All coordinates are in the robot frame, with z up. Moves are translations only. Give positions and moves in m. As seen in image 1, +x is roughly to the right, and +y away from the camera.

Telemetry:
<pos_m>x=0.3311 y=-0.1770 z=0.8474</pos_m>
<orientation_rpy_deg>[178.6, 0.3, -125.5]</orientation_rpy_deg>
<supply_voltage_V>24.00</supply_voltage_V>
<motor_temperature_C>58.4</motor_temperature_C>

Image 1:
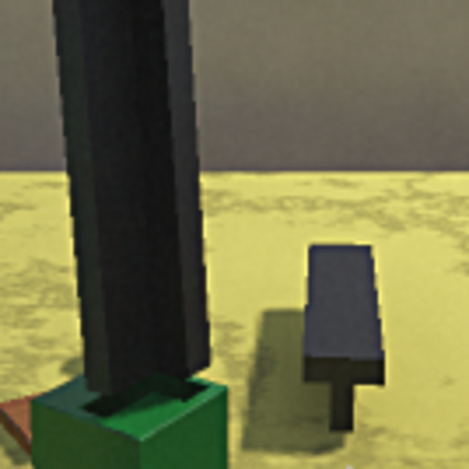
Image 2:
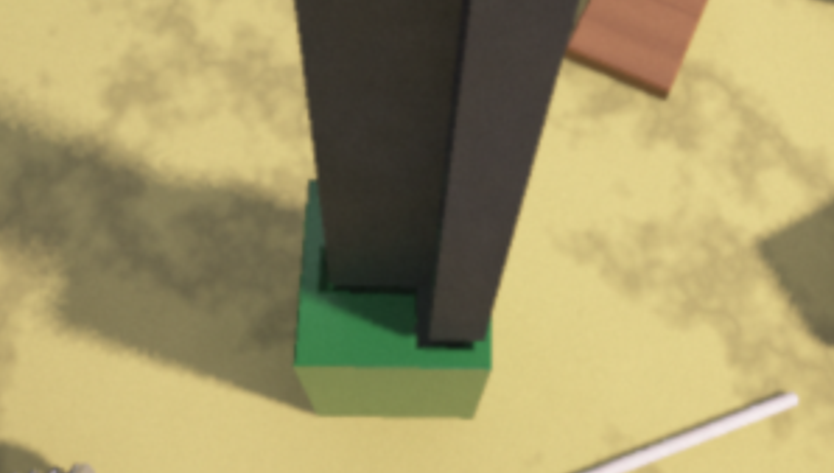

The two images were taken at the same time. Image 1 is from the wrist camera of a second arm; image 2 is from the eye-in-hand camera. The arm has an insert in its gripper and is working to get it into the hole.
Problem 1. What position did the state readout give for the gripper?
x=0.3311 y=-0.1770 z=0.8474
